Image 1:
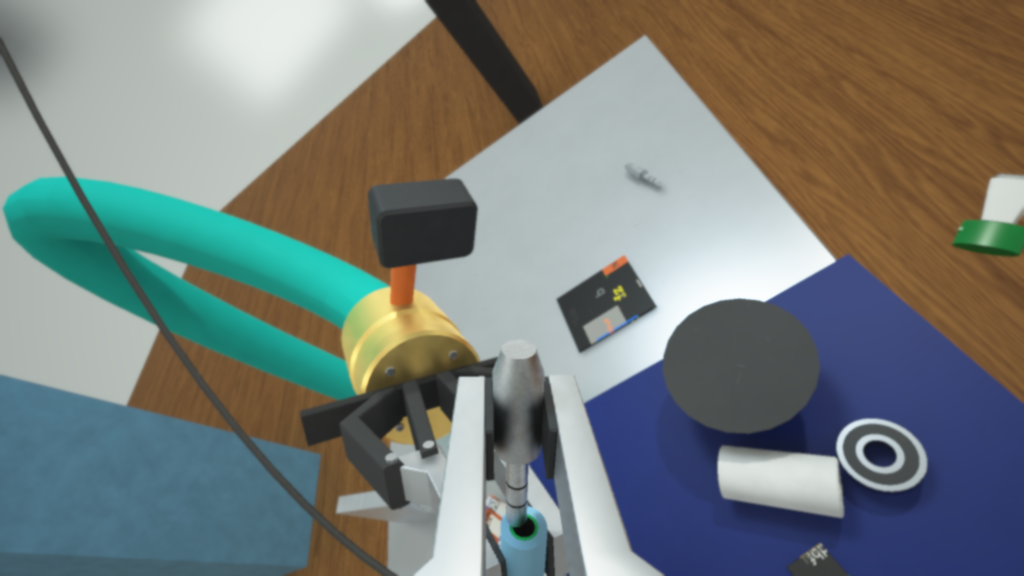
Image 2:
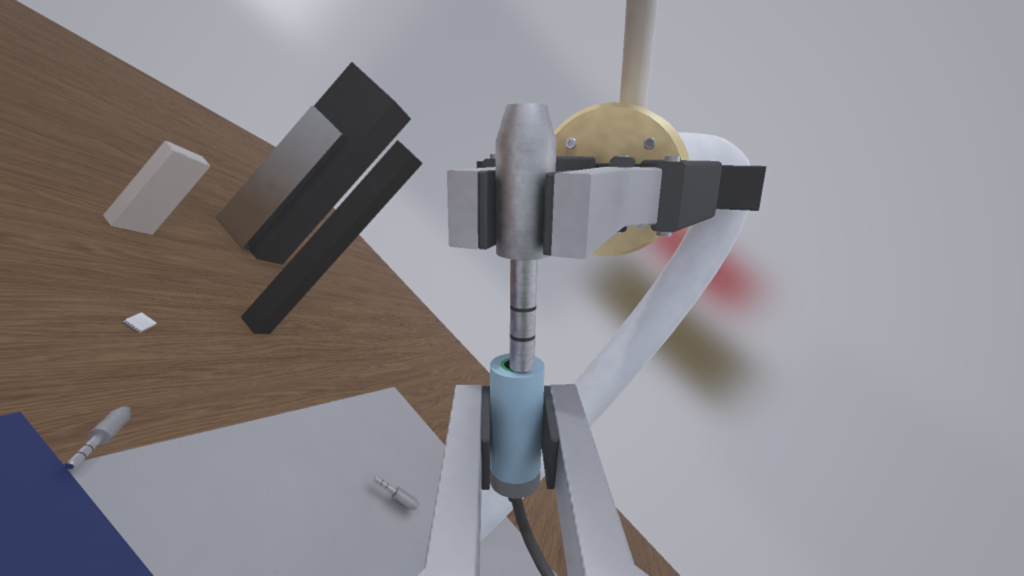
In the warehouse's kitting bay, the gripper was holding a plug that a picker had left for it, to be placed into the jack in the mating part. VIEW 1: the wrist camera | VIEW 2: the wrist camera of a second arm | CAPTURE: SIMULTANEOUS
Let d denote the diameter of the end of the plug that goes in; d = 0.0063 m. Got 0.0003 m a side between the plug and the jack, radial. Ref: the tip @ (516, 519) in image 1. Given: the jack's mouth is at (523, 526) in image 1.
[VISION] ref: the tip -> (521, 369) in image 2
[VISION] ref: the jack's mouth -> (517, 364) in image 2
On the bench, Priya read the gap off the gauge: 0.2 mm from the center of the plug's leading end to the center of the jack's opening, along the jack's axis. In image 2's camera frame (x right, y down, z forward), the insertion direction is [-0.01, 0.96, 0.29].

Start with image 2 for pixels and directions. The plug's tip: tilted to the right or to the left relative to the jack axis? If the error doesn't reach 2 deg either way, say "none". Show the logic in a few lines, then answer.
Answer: Tip at (521, 369)
50 mm back along its center line: (525, 163)
If it were straight, that would be at (526, 163)
The difference has a component of 1.0 px to the left
At about 4.59 px/mm, that's 1.0 / 4.59 = 0.2 mm
Its back end leans asin(0.2 / 50) = 0° that way
So: none
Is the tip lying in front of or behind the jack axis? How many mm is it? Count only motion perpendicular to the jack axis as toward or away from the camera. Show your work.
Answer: Image 2: tip at (521, 369), jack at (517, 364)
Image 1: tip at (516, 519), jack at (523, 526)
Let g be the gap along the axis, d the offset away from image 2's camera, and s the offset to the right in image 2
s ≈ 1.2 mm
In image 2 it looks -1.1 mm out along the axis: 0.89 g + 0.45 d = -1.1
In image 1 it looks 1.8 mm out along the axis: 0.57 g - 0.75 d - 0.35 s = 1.8
Solving: g = 0.2 mm, d = -2.8 mm
So: In front, 2.8 mm
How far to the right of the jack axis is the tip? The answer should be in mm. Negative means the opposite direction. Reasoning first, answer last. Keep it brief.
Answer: Tip at (521, 369), jack at (517, 364)
Gap along the axis ≈ 0.2 mm
Pushed straight in, it lands at (521, 369)
Its miss has a component of 4.9 px to the right
Scale that way ≈ 3.93 px/mm
Offset = 4.9 / 3.93 = 1.2 mm
So: 1.2
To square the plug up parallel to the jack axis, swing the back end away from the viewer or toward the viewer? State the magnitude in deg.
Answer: Away, 1 deg
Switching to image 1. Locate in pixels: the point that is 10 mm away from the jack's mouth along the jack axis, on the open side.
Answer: (524, 504)
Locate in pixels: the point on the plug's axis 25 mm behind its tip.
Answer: (517, 459)
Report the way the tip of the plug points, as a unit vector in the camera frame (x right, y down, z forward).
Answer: [0.00, 0.90, 0.44]
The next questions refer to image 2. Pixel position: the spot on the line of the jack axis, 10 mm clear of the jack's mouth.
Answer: (517, 328)
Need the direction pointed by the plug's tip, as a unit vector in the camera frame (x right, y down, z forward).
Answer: [0.00, 0.95, 0.31]
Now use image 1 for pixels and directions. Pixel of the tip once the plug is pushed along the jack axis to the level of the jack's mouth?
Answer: (516, 520)
